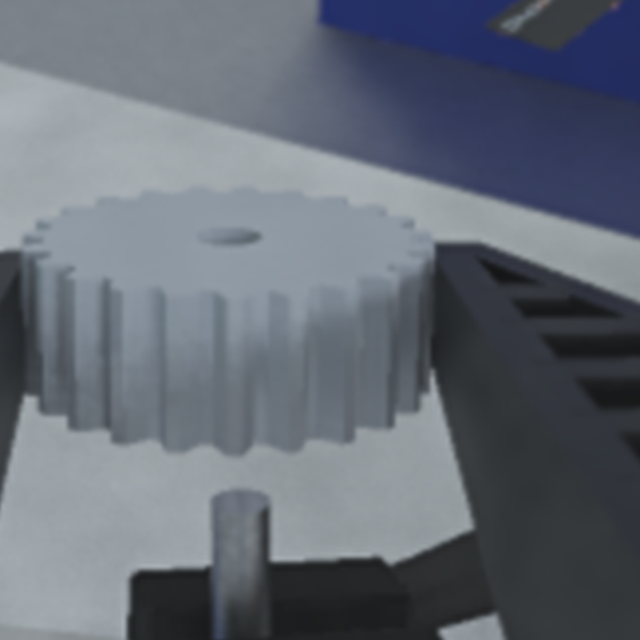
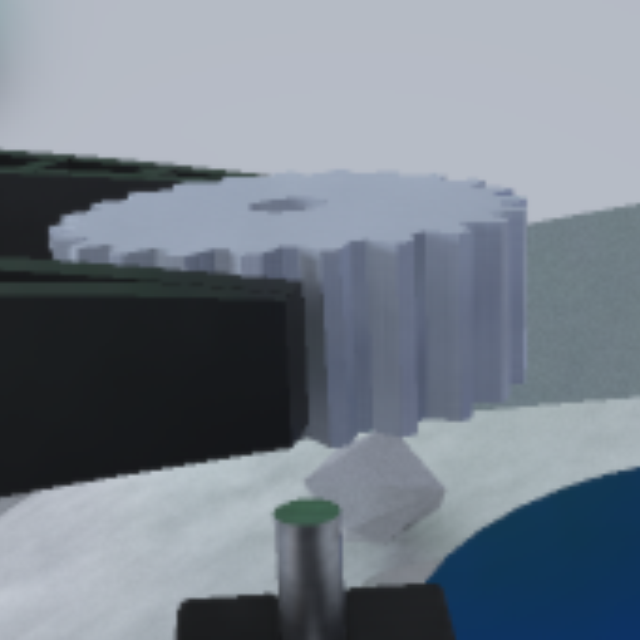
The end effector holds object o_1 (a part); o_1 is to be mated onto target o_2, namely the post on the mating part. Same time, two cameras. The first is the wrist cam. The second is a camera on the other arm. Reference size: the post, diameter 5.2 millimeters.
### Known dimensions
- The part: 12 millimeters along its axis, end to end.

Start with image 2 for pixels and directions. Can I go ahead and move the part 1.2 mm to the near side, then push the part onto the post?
Yes. It's already straight, so go ahead.

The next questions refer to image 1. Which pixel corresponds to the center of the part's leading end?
[226, 378]

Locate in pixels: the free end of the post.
[240, 501]

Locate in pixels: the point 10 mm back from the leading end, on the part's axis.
[227, 264]

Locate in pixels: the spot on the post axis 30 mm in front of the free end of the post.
[238, 159]

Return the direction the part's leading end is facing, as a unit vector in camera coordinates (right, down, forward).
[-0.01, 0.98, 0.21]

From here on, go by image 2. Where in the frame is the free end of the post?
[306, 511]

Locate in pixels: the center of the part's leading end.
[297, 368]

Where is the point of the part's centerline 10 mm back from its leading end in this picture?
[289, 237]

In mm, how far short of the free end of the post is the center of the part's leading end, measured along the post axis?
11.2 mm

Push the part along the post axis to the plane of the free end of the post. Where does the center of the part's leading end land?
[304, 506]

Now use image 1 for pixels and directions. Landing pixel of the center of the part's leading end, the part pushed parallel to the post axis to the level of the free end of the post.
[227, 503]
